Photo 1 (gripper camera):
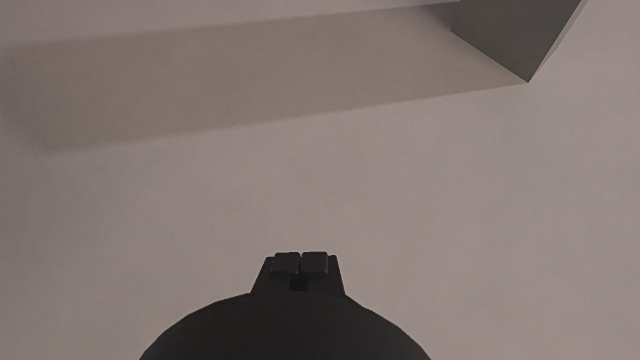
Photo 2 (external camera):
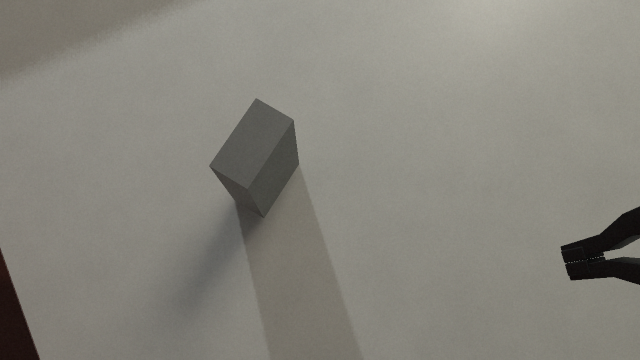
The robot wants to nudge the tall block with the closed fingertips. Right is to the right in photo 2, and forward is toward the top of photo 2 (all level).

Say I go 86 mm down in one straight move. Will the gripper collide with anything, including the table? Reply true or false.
false
